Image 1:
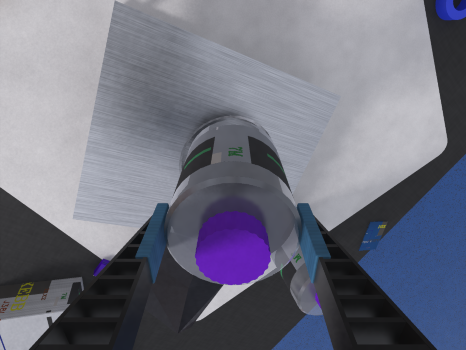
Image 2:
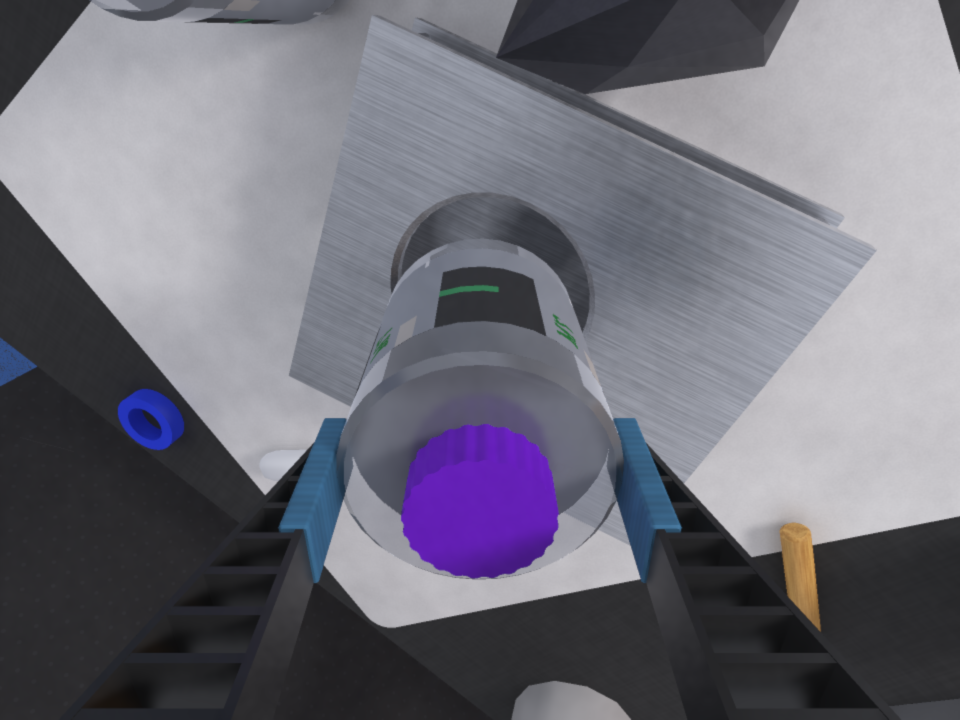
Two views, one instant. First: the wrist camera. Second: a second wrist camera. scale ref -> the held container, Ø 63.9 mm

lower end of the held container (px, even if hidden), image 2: (480, 328)
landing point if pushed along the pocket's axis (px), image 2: (488, 315)
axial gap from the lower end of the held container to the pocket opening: 11.1 mm
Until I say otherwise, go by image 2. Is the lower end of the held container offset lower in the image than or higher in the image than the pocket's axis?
lower
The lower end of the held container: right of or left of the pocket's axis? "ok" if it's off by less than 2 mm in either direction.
ok
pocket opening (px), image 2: (488, 299)
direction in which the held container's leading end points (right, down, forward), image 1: [0.00, -0.47, 0.88]
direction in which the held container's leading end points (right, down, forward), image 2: [0.00, -0.47, 0.88]
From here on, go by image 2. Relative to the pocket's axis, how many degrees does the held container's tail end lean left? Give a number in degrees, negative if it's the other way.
-15.5
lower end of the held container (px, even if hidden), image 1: (232, 162)
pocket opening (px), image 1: (229, 164)
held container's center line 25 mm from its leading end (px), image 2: (480, 363)
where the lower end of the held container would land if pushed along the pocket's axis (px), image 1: (229, 156)
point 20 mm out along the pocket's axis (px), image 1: (236, 176)
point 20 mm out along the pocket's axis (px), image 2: (472, 322)
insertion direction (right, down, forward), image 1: [-0.27, -0.44, 0.86]
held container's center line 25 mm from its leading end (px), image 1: (232, 179)
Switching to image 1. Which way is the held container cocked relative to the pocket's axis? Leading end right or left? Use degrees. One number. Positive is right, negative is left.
15.5
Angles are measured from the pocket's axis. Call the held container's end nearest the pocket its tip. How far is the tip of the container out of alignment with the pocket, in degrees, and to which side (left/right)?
15.5 degrees, right
